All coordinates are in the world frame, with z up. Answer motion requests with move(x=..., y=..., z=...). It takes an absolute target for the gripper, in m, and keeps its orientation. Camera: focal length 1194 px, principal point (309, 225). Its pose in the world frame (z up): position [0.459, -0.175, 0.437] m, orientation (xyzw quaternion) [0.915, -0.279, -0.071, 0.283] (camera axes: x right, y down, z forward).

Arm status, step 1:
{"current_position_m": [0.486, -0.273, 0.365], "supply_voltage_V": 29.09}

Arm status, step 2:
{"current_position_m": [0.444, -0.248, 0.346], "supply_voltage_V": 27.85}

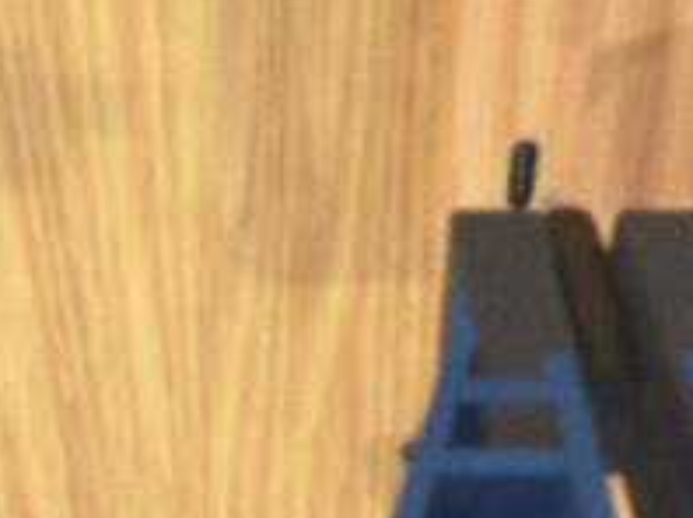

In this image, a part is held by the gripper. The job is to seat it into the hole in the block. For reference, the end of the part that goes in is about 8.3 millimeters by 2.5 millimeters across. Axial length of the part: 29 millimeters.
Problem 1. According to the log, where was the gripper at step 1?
[0.486, -0.273, 0.365]
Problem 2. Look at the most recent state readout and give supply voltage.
27.85 V
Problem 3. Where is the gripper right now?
[0.444, -0.248, 0.346]
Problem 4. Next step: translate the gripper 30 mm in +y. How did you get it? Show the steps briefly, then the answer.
Now at [0.444, -0.248, 0.346]
Move by [0.000, 0.030, 0.000]
x: 0.444 + 0.000 = 0.444
y: -0.248 + 0.030 = -0.218
z: 0.346 + 0.000 = 0.346
=> move(x=0.444, y=-0.218, z=0.346)
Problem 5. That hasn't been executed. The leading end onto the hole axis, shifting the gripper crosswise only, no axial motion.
move(x=0.443, y=-0.248, z=0.346)
